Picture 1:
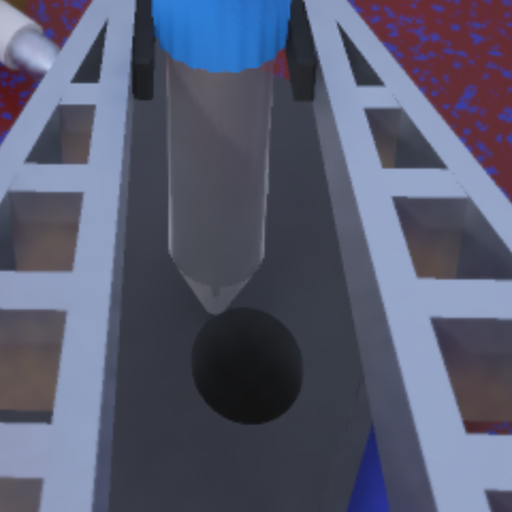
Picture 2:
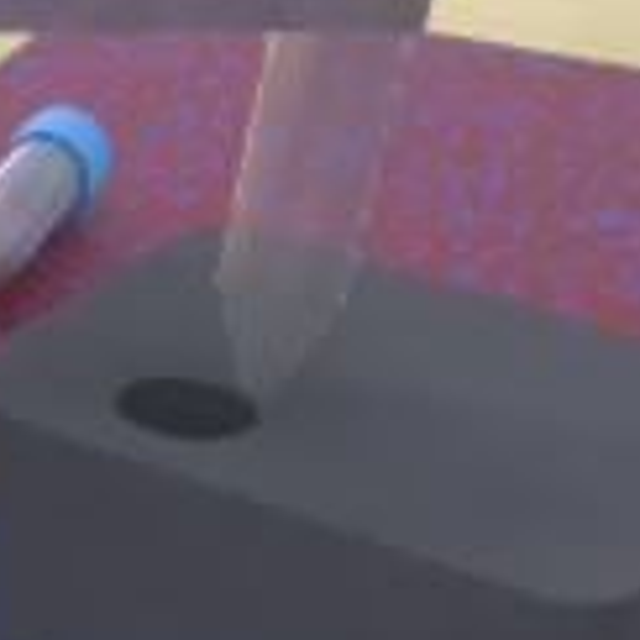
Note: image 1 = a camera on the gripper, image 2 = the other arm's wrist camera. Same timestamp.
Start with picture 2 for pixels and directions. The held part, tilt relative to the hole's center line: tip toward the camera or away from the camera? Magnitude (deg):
away, 1°
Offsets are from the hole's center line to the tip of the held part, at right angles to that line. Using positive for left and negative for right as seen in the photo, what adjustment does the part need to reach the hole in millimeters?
+7.5 mm
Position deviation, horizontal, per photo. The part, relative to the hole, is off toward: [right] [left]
Right
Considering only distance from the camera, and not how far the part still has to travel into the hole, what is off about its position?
It is too far from the camera
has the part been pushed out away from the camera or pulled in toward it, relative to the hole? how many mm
pushed out away from the camera, 4.9 mm
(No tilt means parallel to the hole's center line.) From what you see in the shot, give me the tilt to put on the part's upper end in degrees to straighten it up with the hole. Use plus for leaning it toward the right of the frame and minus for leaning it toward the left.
-3°
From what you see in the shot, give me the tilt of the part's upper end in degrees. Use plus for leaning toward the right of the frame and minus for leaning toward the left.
3°
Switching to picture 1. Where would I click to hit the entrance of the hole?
[246, 362]
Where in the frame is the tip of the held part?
[215, 303]
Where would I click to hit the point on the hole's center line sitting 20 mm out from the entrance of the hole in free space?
[247, 270]
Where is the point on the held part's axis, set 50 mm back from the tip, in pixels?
[220, 33]
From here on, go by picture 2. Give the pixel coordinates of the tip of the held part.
[257, 390]
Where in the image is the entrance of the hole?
[186, 408]
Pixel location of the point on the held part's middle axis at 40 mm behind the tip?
[337, 46]
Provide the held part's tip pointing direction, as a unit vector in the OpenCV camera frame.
[-0.10, 0.83, 0.55]
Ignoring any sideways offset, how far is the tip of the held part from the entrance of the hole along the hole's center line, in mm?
1.1 mm
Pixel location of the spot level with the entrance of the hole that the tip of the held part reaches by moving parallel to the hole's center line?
[256, 399]
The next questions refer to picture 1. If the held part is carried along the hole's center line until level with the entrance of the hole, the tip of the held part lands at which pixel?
[215, 308]
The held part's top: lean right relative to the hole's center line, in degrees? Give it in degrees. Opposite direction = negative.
1
